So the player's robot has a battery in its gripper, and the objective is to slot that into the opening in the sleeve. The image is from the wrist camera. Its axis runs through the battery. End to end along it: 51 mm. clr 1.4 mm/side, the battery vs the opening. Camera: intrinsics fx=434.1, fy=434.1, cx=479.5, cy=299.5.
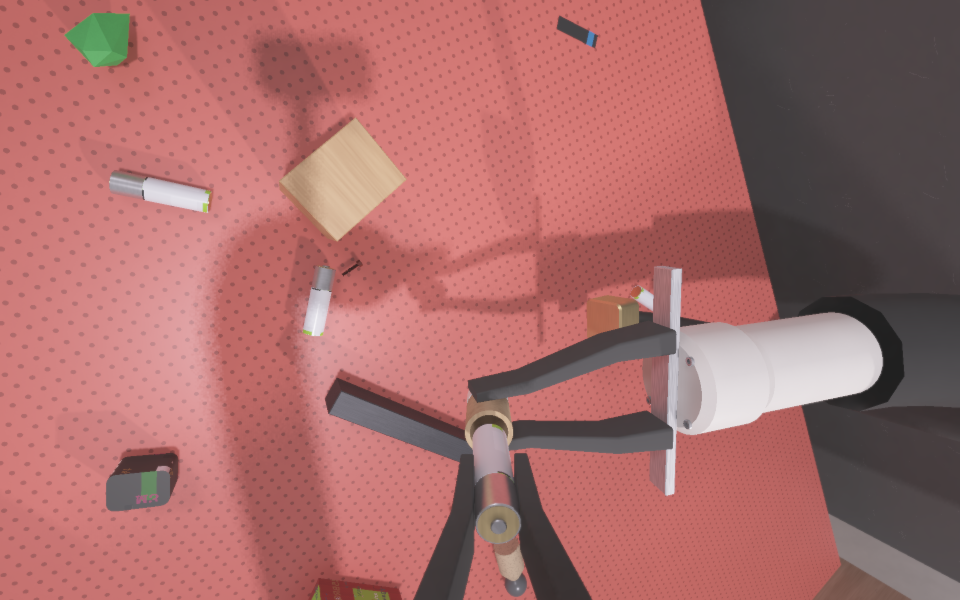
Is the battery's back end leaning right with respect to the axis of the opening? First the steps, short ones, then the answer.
Tip at (489, 439)
50 mm back along its center line: (498, 524)
If it were straight, that would be at (493, 522)
The difference has a component of 5.1 px right
At about 3.28 px/mm, that's 5.1 / 3.28 = 1.6 mm
Its back end leans asin(1.6 / 50) = 2° that way, so its tip points left
Answer: Yes

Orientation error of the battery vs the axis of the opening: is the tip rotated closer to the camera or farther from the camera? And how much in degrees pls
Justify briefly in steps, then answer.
Tip at (489, 439)
50 mm back along its center line: (498, 524)
If it were straight, that would be at (493, 522)
The difference has a component of 2.1 px farther from the camera
At about 2.88 px/mm, that's 2.1 / 2.88 = 0.7 mm
Its back end leans asin(0.7 / 50) = 1° that way, so its tip points closer to the camera
Answer: Closer, 1°

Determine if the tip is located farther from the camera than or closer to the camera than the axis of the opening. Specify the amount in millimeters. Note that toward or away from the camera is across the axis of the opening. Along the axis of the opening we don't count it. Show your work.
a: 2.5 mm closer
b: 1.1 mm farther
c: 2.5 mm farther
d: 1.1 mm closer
Tip at (489, 439), opening at (489, 432)
Gap along the axis ≈ 10.0 mm
Pushed straight in, it lands at (489, 427)
Its miss has a component of 5.2 px closer to the camera
Scale that way ≈ 2.09 px/mm
Offset = 5.2 / 2.09 = 2.5 mm
Answer: a
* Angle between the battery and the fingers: 6°
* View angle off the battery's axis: 30°
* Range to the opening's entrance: 20.0 cm
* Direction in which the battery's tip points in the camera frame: [-0.03, -0.21, 0.98]
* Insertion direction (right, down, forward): [0.00, -0.20, 0.98]
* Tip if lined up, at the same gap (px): (489, 444)
